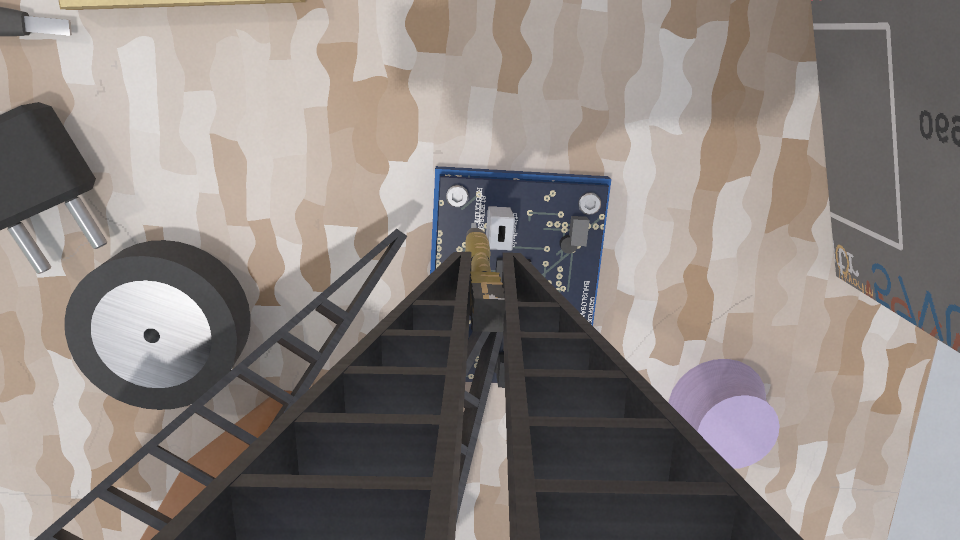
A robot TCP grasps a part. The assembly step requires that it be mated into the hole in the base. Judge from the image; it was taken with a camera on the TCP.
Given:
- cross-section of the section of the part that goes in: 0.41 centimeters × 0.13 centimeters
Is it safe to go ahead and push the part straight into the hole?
No. Tilt the part's rear end 3 deg away from the camera, pivoting on its tip. Move the part 7.6 mm right and 3.2 mm away from the camera. Then slide it straight in.
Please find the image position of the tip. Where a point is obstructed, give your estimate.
(473, 229)
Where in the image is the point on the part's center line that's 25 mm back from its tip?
(477, 251)
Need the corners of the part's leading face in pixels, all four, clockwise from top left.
(471, 222), (475, 222), (475, 237), (470, 236)
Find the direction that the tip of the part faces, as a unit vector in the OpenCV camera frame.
[-0.05, -0.26, 0.96]
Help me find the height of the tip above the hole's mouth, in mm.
0.3
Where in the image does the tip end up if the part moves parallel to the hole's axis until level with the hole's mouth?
(473, 229)
